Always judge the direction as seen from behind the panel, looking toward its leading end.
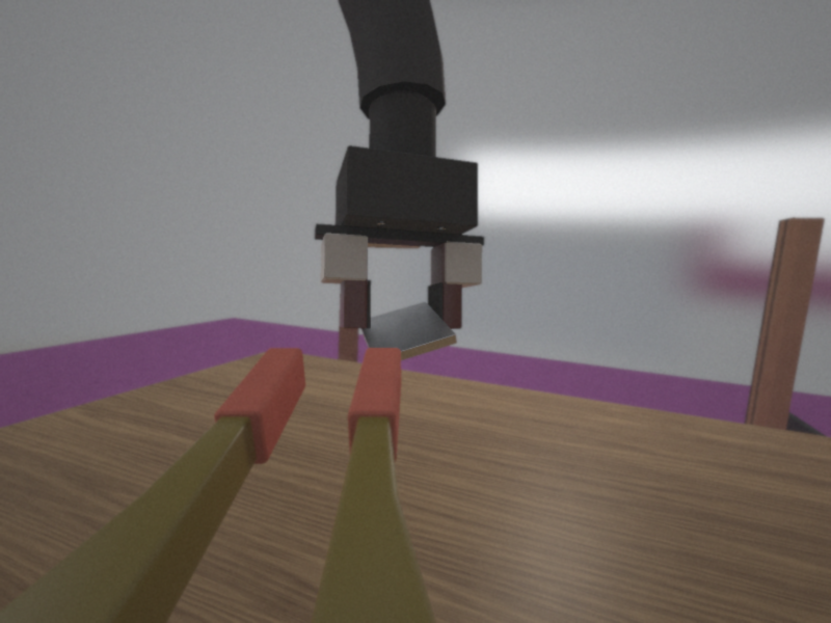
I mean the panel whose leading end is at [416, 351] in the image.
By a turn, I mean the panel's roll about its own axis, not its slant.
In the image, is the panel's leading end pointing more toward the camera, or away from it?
toward

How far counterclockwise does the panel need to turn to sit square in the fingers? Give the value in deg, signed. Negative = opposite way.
+18
